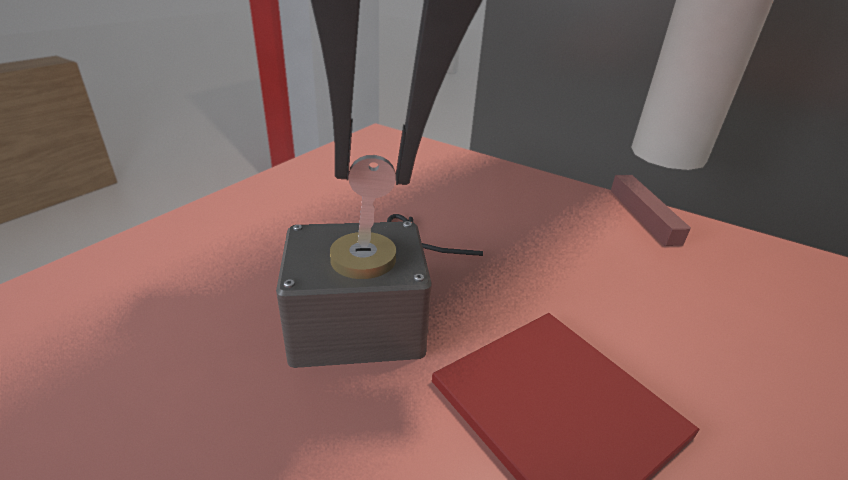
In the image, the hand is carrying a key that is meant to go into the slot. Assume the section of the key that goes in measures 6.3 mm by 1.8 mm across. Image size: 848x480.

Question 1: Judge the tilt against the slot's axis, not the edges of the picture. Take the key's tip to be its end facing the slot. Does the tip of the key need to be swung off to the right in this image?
Yes.
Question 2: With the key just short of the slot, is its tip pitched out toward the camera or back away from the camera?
Back away from the camera
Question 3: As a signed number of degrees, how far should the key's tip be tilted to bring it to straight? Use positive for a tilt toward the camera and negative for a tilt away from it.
+6°
